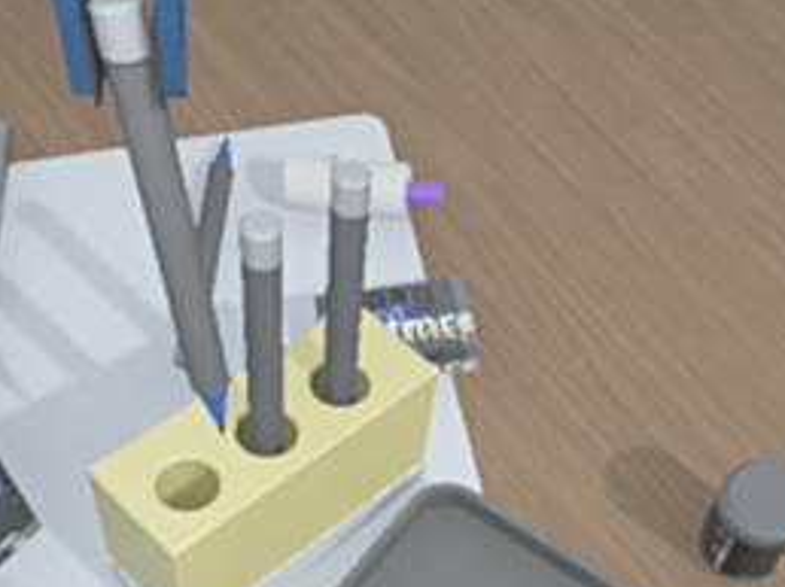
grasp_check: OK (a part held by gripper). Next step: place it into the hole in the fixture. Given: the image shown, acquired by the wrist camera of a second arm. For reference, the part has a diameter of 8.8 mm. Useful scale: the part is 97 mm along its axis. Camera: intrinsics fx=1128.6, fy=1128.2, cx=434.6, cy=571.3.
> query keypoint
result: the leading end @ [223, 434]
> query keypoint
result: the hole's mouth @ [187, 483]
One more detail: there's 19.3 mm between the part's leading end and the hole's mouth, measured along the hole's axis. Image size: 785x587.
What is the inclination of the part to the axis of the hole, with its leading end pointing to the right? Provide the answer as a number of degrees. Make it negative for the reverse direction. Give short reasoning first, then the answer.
Leading end at [223, 434]
50 mm back along its center line: [176, 246]
If it were straight, that would be at [210, 270]
The difference has a component of 30.8 px to the left
At about 5.36 px/mm, that's 30.8 / 5.36 = 5.7 mm
Its tail end leans asin(5.7 / 50) = 7° that way, so its leading end points to the right
So: 7
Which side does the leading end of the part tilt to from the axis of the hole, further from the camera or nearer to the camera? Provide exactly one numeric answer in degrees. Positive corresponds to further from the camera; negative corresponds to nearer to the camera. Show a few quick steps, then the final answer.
If it were straight, the part would be seen about 38° from end-on
It's seen about 47° from end-on
Its tail end leans 47 - 38 = 9° further from the camera, so its leading end points nearer to the camera
So: -9
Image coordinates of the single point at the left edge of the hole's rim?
[153, 486]
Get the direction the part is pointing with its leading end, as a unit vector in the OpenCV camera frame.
[0.03, 0.63, 0.78]
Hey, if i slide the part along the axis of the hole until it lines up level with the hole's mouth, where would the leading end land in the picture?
[227, 484]
